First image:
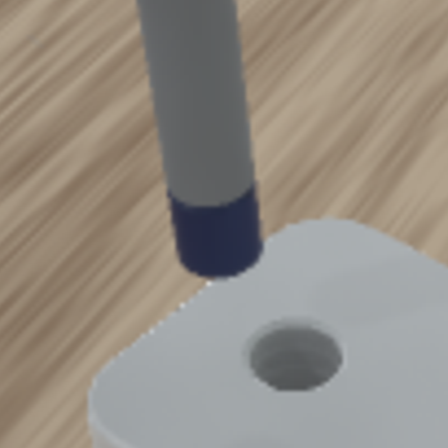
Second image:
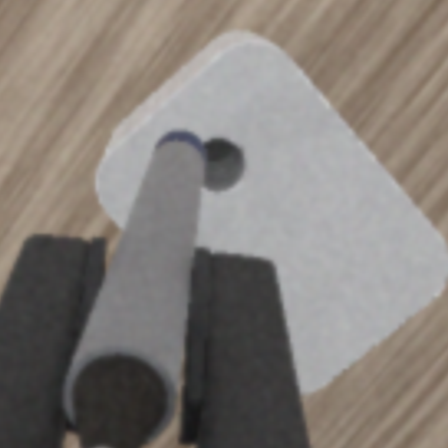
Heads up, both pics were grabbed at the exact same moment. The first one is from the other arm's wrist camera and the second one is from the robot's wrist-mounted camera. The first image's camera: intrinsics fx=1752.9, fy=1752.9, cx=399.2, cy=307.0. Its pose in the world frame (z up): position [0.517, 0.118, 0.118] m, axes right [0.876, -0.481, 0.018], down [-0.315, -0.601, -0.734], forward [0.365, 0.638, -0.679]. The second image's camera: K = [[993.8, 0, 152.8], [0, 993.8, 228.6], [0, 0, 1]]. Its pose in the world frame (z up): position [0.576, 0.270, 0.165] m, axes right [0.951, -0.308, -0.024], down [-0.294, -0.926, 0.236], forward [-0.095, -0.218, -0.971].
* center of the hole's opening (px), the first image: x=295, y=353
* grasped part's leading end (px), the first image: x=221, y=255
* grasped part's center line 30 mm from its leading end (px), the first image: x=188, y=15
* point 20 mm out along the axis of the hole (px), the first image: x=291, y=207
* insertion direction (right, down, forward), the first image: [-0.02, 0.73, 0.68]
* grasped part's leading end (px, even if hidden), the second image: x=180, y=154
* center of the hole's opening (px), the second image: x=218, y=166
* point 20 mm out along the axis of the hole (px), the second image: x=223, y=187
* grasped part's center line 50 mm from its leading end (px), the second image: x=159, y=239
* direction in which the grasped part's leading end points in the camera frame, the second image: [0.08, -0.27, 0.96]
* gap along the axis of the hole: 11 mm
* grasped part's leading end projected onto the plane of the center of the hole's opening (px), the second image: x=180, y=144
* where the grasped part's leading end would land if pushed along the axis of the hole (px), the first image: x=226, y=336
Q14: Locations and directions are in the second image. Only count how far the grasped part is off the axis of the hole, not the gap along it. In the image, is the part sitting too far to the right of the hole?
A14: No
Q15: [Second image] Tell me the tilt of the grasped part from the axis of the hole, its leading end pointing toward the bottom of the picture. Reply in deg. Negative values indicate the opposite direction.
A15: -2
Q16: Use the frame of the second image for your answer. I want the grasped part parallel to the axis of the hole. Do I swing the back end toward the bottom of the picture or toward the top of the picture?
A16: up
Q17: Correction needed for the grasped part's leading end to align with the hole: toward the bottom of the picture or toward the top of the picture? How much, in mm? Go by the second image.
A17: down, 4 mm
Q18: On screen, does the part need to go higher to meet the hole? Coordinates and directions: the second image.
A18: No
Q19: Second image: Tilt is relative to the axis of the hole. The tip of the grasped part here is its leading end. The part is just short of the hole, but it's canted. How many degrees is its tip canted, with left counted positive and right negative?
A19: -3°
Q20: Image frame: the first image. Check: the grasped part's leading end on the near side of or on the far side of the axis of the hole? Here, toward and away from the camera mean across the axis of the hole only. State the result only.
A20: far side
